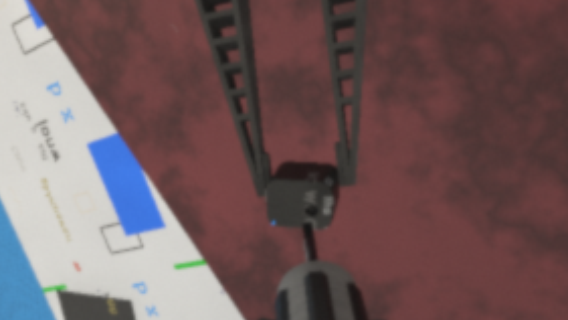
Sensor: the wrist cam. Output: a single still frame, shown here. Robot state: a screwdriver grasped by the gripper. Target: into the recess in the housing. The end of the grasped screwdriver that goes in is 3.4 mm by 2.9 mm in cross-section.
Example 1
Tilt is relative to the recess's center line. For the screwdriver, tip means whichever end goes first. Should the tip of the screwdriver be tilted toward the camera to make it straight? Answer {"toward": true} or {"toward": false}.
{"toward": true}
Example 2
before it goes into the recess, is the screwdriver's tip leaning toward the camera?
no
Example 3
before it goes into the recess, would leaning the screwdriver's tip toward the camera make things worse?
no
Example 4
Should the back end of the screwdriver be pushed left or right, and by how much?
Left, 12°
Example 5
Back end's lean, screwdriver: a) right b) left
a
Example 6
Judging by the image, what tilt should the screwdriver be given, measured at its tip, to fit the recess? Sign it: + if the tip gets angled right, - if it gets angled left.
12°
